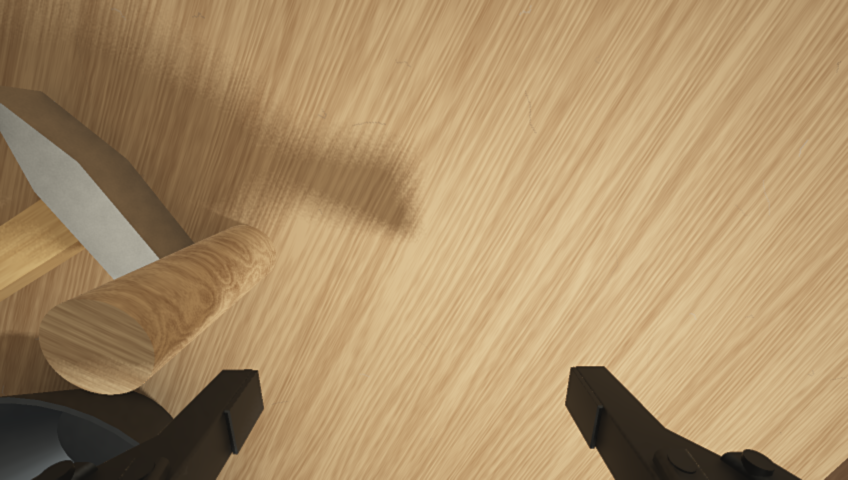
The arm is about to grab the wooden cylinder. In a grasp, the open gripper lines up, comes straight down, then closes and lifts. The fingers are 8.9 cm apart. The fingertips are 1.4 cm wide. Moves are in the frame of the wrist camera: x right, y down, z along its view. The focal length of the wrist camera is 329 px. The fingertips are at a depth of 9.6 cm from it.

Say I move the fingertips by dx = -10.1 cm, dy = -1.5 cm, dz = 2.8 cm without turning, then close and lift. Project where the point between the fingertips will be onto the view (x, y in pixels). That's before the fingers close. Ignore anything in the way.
(150, 313)

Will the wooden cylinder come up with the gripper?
Yes.

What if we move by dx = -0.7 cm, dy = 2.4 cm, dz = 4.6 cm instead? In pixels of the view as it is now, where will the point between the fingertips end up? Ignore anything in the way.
(401, 393)
